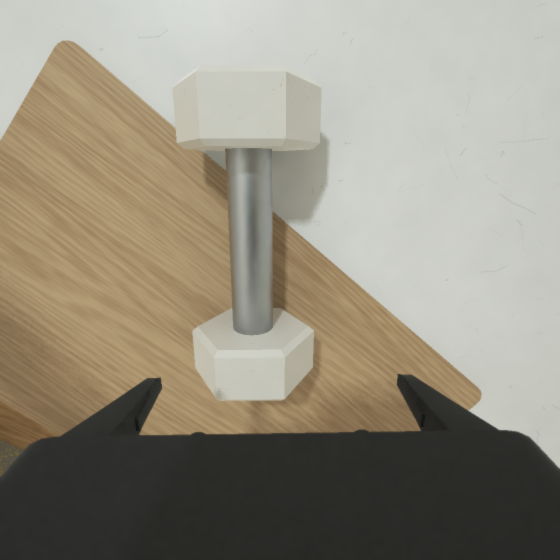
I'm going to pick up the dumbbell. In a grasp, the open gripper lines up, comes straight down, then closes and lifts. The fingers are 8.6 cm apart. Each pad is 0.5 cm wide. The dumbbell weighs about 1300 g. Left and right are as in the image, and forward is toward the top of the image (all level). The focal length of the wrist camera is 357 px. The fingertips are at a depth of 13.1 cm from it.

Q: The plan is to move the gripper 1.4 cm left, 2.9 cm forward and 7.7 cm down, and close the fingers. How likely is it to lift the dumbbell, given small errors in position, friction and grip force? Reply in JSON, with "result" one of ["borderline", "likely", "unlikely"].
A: {"result": "borderline"}

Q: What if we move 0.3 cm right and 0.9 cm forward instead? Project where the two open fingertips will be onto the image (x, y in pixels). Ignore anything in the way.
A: (168, 361) and (408, 358)

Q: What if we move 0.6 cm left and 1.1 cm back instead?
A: (147, 407) and (376, 403)
